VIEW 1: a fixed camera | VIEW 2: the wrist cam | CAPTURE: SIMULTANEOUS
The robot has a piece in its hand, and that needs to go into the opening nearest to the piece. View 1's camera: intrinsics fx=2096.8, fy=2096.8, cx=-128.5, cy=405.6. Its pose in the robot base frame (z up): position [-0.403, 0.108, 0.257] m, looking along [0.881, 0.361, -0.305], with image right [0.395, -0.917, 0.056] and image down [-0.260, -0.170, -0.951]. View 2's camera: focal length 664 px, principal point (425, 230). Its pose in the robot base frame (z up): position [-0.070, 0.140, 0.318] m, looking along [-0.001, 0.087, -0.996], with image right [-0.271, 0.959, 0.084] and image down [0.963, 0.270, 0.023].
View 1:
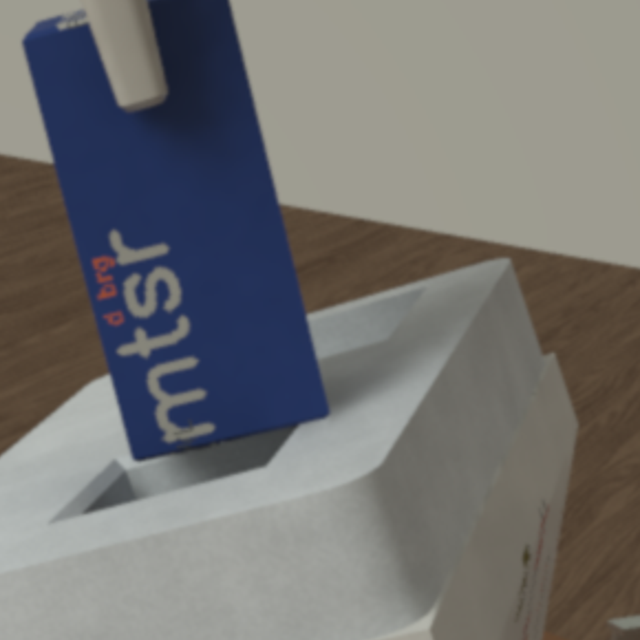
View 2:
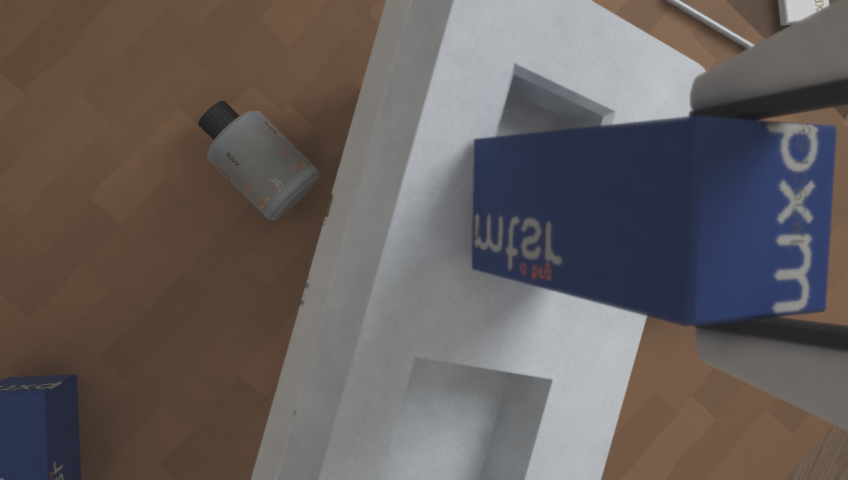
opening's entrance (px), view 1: (184, 462)
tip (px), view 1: (228, 417)
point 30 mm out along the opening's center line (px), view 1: (120, 282)
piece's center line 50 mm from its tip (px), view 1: (152, 115)
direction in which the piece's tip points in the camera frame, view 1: [0.27, 0.94, 0.20]
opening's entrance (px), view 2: (548, 156)
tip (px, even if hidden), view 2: (526, 204)
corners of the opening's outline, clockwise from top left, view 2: (518, 73), (608, 116), (576, 231), (482, 200)
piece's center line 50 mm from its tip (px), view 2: (679, 215)
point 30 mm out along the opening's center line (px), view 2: (639, 162)
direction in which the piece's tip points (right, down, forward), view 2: [-0.41, -0.08, 0.91]
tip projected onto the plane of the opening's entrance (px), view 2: (520, 203)
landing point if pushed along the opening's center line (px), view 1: (233, 431)
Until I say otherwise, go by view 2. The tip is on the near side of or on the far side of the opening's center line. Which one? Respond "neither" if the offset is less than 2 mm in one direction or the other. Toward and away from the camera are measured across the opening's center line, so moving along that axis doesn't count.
near side
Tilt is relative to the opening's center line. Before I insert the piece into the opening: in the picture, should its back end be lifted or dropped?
Dropped
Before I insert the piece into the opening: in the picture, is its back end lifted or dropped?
Lifted
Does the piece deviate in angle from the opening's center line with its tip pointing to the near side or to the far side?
far side
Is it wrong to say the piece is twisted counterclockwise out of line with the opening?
No
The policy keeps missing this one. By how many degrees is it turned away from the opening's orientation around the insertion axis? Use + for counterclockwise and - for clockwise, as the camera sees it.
15.3°
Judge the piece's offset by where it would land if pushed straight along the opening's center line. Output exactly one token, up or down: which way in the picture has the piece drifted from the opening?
down
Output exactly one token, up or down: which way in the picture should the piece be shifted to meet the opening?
up
